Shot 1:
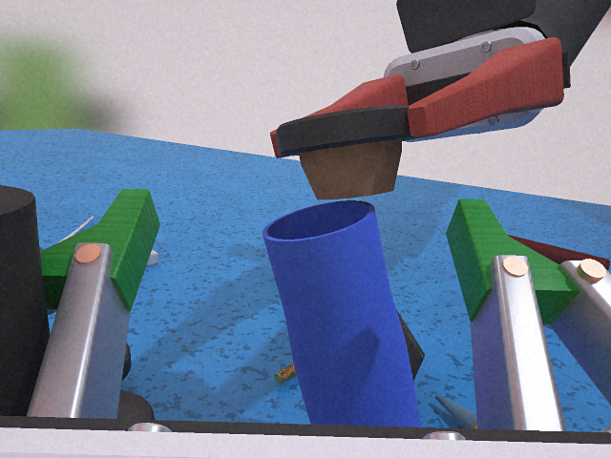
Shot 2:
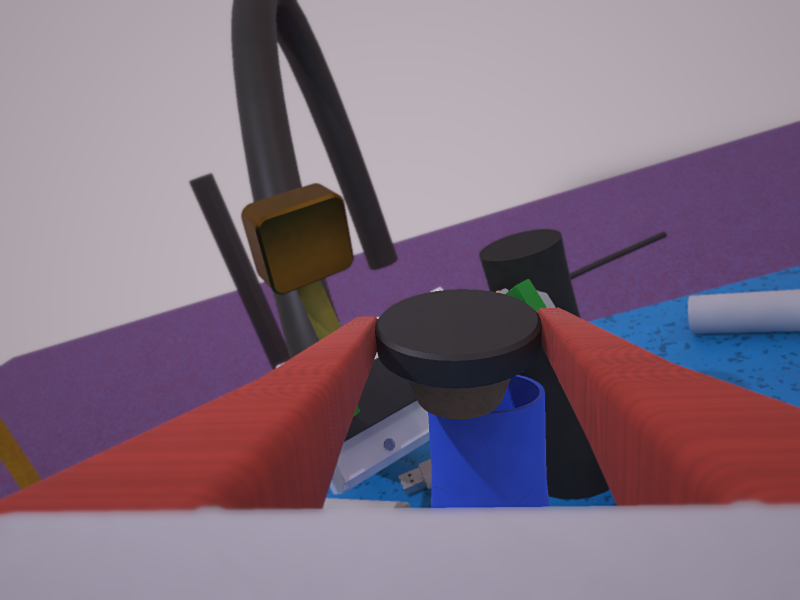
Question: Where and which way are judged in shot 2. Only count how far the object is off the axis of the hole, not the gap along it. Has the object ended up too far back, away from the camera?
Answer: No
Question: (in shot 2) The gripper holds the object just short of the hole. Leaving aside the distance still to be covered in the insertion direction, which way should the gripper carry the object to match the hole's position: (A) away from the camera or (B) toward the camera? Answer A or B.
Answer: A
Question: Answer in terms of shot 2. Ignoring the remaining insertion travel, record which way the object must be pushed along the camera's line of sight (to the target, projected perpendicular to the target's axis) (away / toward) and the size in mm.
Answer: Away, 11.8 mm
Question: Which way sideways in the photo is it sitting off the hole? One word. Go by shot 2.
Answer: left
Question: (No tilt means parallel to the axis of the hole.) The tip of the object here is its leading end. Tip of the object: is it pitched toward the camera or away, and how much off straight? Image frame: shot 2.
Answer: Away, 11°
